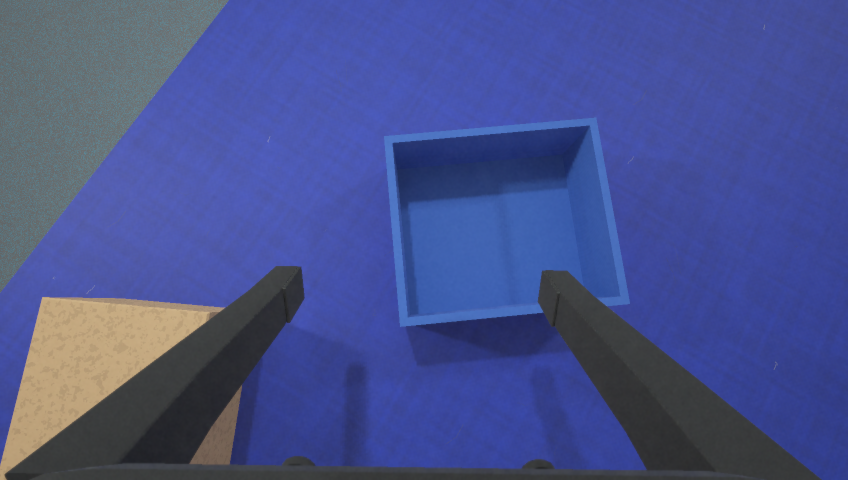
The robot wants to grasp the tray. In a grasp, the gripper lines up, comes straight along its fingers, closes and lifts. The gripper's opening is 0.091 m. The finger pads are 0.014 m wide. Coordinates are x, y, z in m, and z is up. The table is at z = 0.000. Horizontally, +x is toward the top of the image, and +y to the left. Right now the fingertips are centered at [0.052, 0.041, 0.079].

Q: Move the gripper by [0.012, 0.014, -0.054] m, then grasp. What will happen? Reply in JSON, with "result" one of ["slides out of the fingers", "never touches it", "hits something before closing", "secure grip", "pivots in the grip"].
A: {"result": "secure grip"}

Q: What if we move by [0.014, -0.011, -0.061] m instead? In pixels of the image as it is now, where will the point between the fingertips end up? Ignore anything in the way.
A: [442, 263]

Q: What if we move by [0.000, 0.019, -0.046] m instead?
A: [383, 288]

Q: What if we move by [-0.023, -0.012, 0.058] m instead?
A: [473, 375]

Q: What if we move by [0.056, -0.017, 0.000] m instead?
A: [462, 145]

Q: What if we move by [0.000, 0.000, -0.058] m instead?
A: [421, 289]

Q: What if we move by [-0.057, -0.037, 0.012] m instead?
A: [534, 455]

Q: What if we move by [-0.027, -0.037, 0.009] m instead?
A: [525, 361]

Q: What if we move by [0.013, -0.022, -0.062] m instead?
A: [462, 265]
